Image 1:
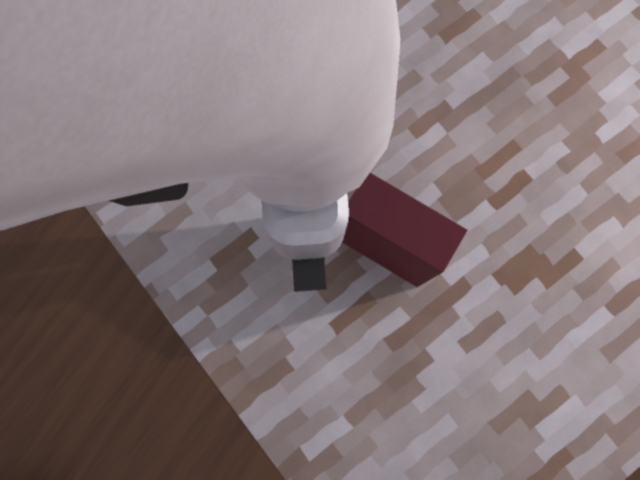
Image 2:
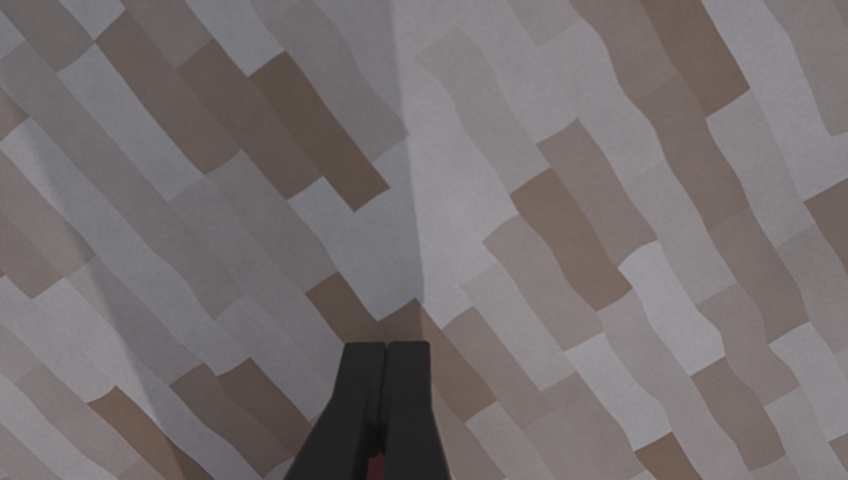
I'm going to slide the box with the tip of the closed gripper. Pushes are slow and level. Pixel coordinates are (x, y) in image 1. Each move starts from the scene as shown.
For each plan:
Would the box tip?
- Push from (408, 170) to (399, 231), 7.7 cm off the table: Yes.
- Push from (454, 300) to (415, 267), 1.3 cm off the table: No.
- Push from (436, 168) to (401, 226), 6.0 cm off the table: Yes.
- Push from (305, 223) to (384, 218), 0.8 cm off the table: No.
